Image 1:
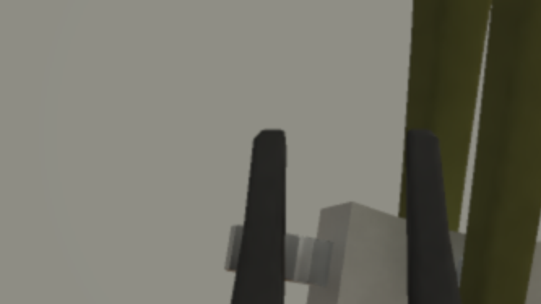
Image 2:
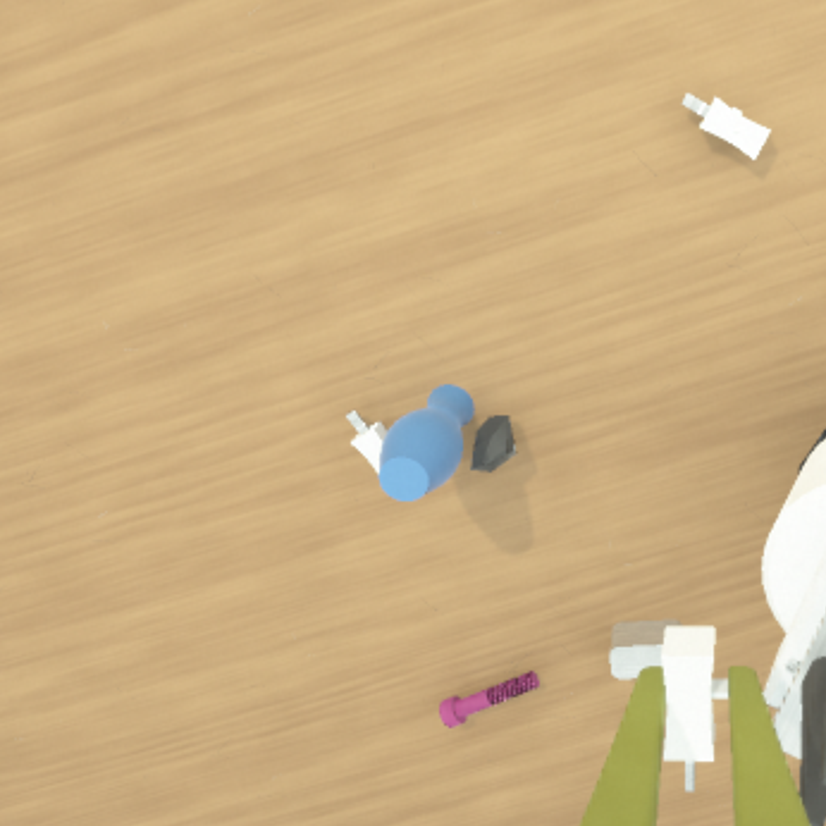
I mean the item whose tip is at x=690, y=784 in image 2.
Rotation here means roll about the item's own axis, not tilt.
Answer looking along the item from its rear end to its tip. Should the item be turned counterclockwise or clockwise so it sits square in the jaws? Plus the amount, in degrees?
2 degrees counterclockwise
